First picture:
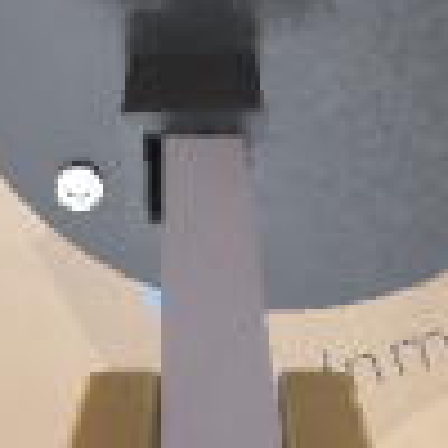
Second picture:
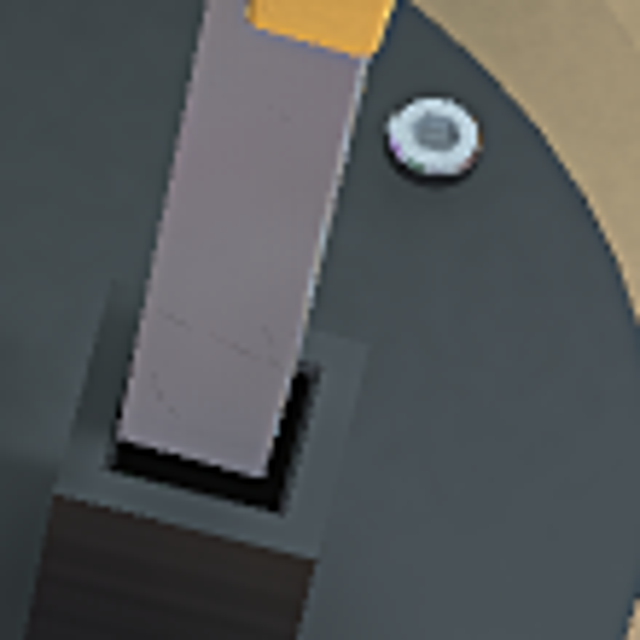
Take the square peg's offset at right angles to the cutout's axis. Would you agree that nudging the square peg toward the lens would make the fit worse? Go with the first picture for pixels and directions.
Yes
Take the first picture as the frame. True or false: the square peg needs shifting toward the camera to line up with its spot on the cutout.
False
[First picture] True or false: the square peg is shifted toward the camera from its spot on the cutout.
True
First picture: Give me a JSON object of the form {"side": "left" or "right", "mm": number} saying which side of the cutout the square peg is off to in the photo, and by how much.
{"side": "right", "mm": 1.1}
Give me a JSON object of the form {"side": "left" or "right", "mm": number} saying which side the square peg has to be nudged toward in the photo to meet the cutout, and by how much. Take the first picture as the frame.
{"side": "left", "mm": 1.1}
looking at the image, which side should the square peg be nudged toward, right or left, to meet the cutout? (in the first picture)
left
